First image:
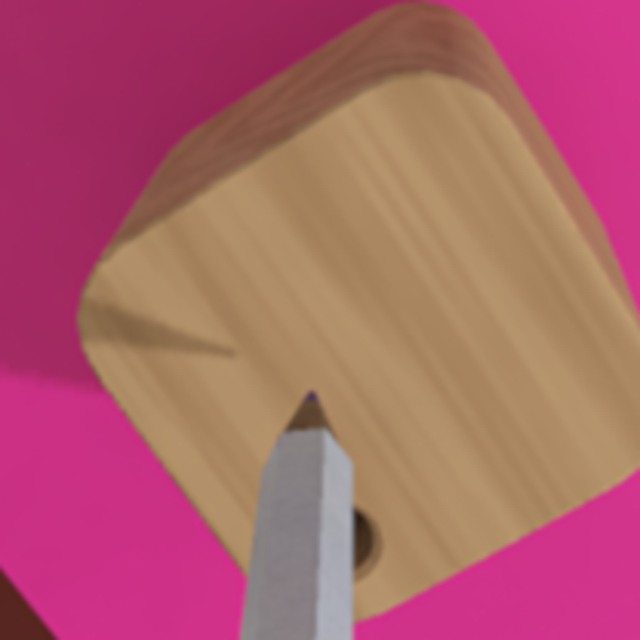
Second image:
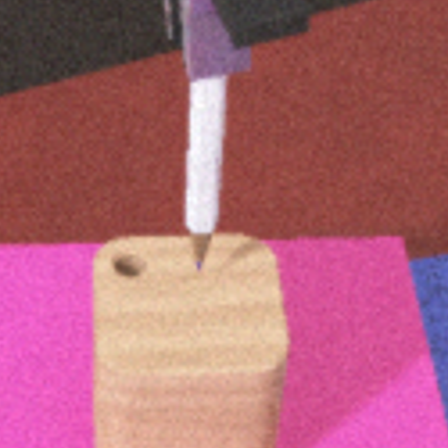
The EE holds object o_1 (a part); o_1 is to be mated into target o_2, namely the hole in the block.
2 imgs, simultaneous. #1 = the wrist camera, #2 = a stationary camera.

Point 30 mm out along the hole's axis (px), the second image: (132, 188)
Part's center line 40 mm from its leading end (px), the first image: (300, 564)
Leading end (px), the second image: (199, 270)
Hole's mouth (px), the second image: (130, 263)
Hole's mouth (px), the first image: (333, 543)
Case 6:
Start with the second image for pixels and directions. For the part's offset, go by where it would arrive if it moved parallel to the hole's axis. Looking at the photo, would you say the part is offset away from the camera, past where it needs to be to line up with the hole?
No
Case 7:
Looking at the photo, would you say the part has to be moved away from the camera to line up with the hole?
Yes
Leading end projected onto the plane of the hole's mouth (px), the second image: (197, 286)
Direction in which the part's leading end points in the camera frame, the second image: [0.03, 0.65, 0.76]
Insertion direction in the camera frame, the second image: [0.02, 0.67, 0.74]
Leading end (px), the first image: (311, 394)
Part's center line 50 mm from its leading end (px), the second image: (206, 142)
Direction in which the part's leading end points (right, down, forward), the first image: [0.03, -0.37, 0.93]
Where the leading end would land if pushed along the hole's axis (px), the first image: (315, 372)
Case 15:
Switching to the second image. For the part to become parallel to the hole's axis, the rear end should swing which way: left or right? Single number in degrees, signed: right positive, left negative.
+1
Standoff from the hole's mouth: 7 mm
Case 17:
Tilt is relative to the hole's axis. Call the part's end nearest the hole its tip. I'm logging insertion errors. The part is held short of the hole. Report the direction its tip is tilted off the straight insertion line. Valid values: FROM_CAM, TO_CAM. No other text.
FROM_CAM
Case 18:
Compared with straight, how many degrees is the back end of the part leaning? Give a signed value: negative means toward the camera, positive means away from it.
-2°
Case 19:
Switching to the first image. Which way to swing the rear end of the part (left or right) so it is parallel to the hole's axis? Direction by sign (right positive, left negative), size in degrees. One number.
-2
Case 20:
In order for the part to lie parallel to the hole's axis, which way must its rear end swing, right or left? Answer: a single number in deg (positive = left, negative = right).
+2
